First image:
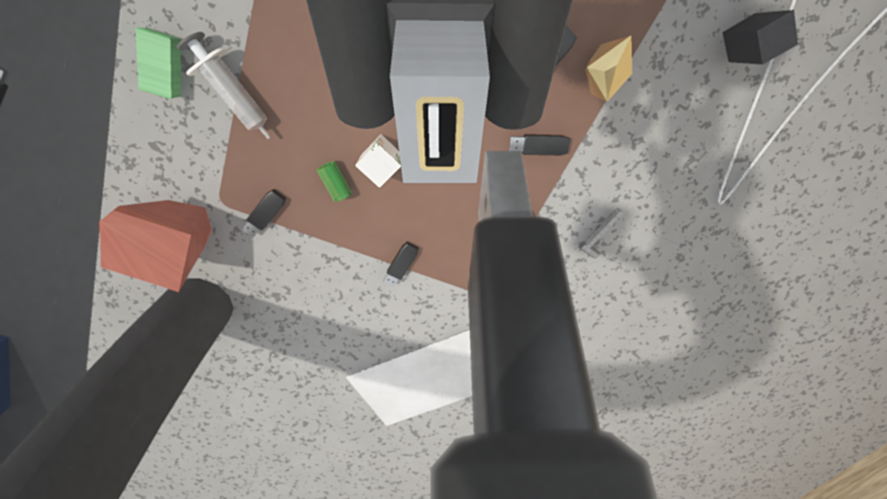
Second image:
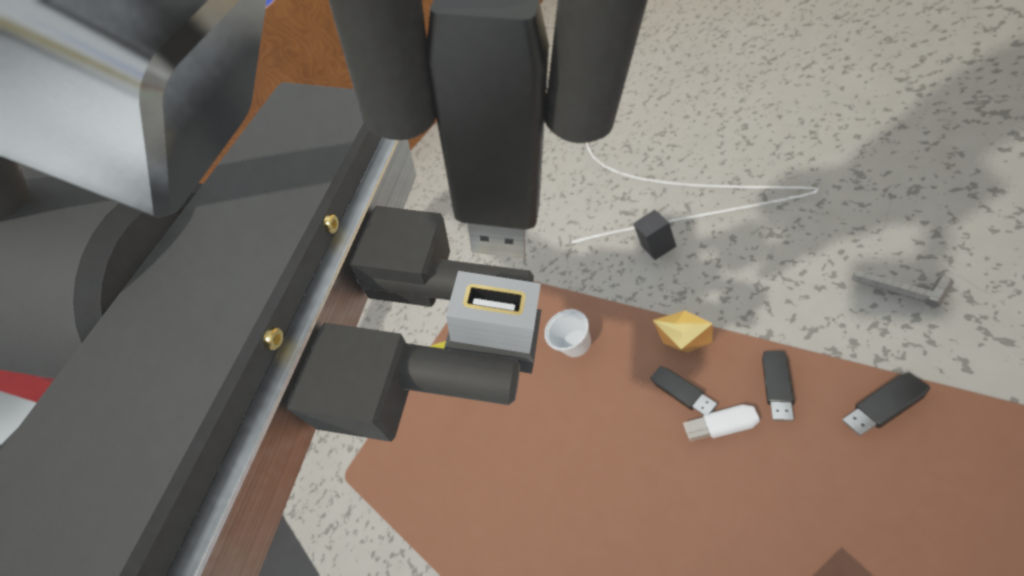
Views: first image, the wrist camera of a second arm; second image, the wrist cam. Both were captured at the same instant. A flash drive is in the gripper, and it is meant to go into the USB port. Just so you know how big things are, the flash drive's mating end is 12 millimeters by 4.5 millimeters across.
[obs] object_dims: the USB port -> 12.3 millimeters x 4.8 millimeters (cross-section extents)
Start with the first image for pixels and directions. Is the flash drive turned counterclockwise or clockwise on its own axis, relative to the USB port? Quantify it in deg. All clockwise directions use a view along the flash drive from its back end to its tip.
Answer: 0°
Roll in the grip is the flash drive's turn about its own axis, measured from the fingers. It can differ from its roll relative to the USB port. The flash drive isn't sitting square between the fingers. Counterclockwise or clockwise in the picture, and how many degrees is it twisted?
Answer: Clockwise, 10°
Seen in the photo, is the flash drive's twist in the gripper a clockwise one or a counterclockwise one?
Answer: It's a clockwise twist.
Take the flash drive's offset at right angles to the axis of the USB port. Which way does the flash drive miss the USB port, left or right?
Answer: right
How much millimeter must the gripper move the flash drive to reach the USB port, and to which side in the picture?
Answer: 7.9 mm to the left
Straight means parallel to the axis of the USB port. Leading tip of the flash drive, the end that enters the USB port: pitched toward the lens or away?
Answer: Away
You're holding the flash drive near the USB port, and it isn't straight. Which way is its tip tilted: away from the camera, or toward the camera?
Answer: away
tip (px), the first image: [497, 183]
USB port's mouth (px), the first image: [439, 137]
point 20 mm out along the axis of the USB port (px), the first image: [439, 252]
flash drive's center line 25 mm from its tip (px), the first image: [518, 368]
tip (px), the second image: [499, 248]
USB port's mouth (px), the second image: [494, 299]
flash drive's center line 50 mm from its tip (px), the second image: [485, 8]
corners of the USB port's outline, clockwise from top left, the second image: [470, 286], [522, 294], [519, 312], [466, 304]
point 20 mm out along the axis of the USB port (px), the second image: [494, 246]
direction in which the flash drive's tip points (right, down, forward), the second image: [0.00, 0.54, 0.84]
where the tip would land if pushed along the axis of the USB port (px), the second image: [498, 271]
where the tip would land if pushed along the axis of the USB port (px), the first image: [492, 136]
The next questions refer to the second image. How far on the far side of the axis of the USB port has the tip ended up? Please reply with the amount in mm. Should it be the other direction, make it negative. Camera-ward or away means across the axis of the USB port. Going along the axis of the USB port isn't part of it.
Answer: 7.8
